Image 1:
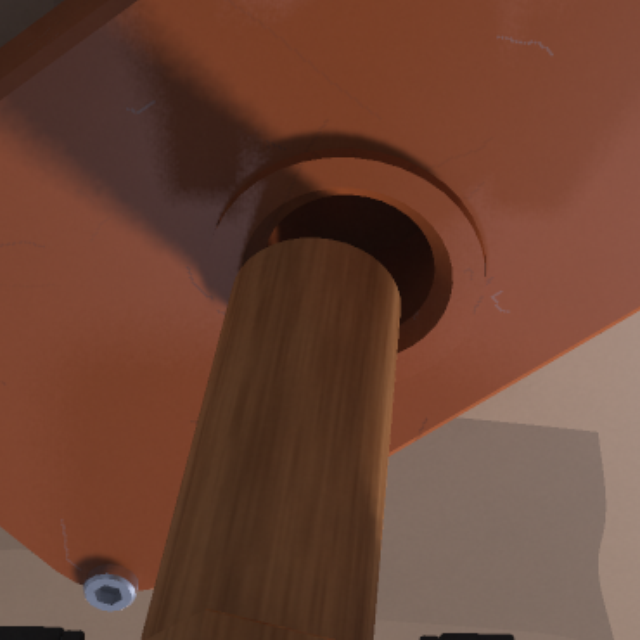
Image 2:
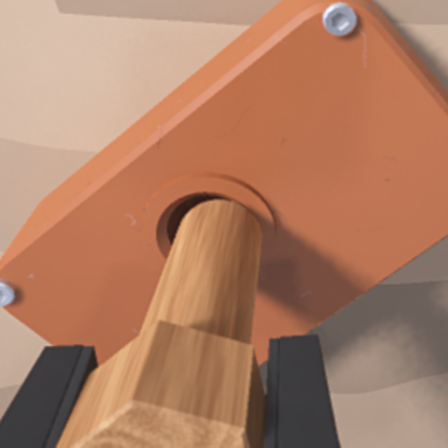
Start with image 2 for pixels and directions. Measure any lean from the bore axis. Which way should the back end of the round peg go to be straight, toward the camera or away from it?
Away from the camera, by 6°.

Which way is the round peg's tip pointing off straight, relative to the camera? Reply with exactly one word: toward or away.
away

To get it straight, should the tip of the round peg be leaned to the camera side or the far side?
Lean it 6° to the camera side.

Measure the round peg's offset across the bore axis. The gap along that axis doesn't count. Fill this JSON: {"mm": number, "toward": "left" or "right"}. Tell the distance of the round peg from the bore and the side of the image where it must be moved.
{"mm": 2.6, "toward": "left"}

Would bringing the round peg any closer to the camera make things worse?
Yes

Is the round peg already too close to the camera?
Yes
